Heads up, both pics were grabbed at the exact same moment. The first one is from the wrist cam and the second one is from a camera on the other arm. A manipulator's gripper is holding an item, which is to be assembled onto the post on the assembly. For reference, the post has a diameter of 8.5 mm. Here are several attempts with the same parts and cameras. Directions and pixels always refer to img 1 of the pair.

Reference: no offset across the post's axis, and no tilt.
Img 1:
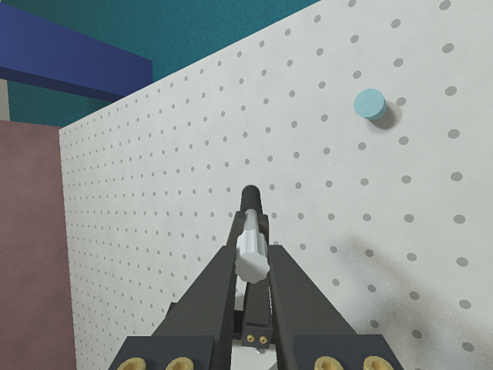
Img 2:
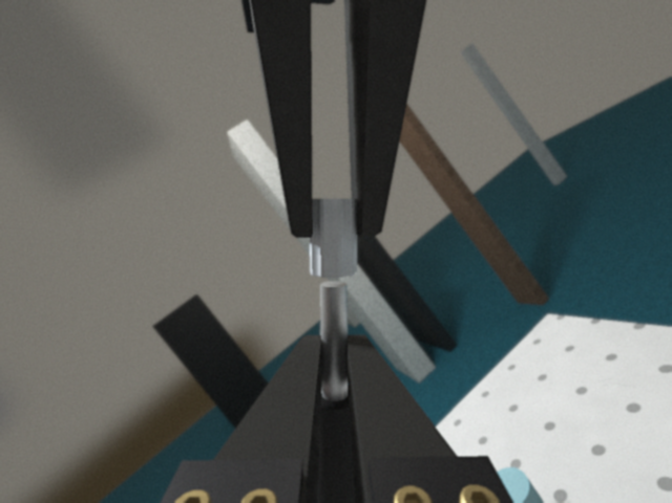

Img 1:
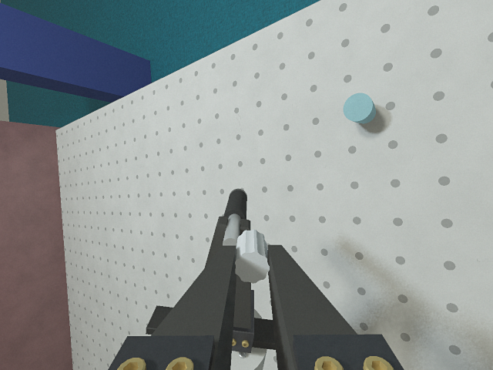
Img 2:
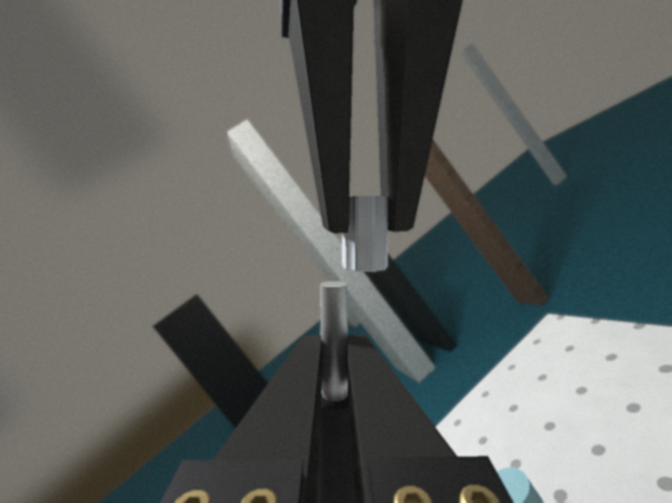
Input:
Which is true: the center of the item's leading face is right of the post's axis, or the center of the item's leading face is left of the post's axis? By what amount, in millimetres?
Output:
Right, 10.7 mm

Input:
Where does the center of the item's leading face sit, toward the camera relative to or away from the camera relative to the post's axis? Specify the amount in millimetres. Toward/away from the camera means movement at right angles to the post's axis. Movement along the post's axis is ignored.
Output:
Toward, 4.6 mm

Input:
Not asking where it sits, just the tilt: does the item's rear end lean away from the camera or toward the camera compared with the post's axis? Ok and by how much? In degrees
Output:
0°

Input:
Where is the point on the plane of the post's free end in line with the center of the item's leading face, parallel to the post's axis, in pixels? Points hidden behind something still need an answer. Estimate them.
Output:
[251, 239]

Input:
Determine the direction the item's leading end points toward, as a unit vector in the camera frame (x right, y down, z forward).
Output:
[0.01, -0.23, 0.97]

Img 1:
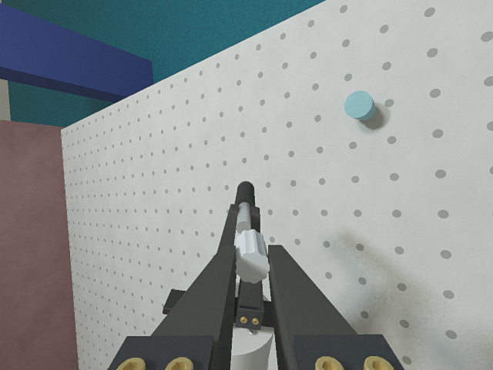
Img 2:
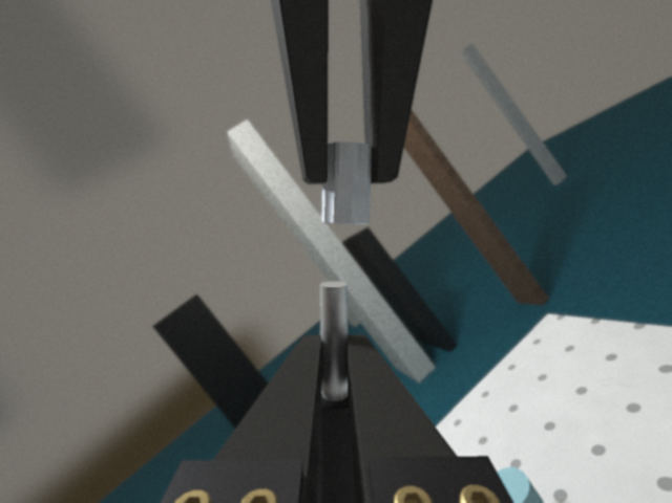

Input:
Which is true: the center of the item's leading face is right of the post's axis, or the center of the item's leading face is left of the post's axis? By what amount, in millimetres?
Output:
Right, 3.9 mm

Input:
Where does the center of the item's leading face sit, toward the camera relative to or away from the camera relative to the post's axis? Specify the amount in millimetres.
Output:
Toward, 0.4 mm

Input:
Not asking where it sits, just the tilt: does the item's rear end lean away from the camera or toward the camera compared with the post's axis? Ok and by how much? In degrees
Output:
0°

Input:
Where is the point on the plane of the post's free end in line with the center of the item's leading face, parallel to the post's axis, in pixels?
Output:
[250, 227]

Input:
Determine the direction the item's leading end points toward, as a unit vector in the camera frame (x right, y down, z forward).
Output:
[-0.03, -0.23, 0.97]

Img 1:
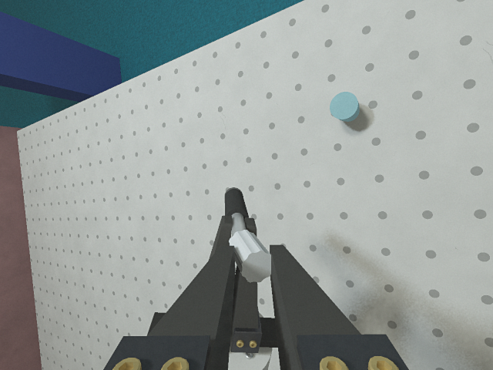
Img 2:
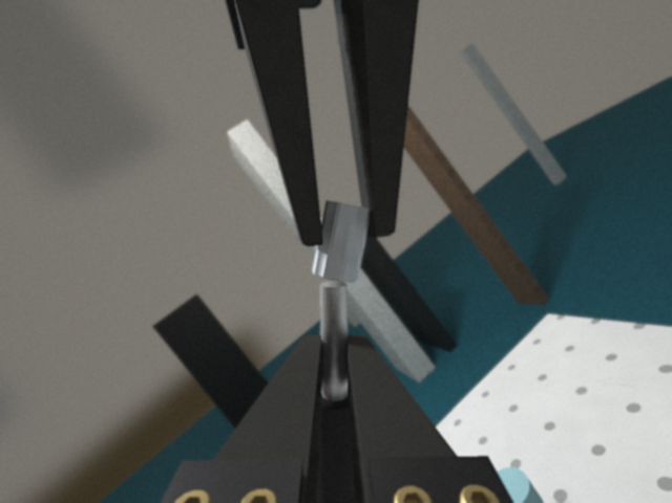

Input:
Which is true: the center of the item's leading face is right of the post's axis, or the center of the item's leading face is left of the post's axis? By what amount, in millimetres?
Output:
Right, 0.9 mm

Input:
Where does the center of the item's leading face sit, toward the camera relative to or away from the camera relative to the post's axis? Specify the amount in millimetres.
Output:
Toward, 1.7 mm

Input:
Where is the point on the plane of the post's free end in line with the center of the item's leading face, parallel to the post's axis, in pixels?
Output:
[242, 241]

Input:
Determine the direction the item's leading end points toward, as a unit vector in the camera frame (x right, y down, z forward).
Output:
[-0.29, -0.22, 0.93]

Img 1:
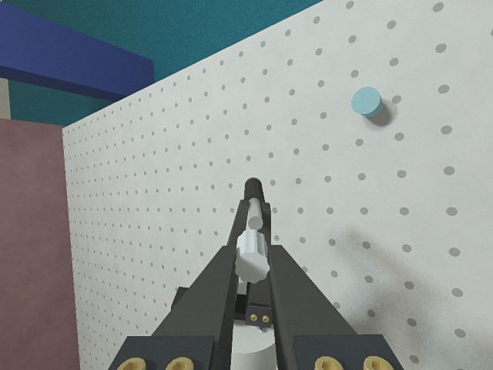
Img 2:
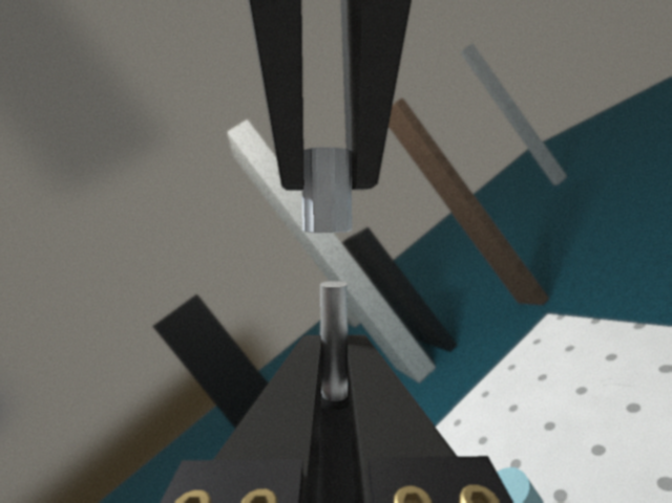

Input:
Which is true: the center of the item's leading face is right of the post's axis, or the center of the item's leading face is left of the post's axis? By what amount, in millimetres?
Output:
Left, 2.3 mm

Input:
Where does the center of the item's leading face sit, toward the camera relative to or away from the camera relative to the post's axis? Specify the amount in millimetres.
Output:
Away, 3.5 mm

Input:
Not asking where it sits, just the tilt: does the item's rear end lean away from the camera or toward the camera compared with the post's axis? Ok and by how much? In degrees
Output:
0°

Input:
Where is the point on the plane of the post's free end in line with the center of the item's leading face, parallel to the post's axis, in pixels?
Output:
[251, 229]

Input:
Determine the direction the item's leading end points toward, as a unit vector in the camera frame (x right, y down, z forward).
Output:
[0.02, -0.23, 0.97]
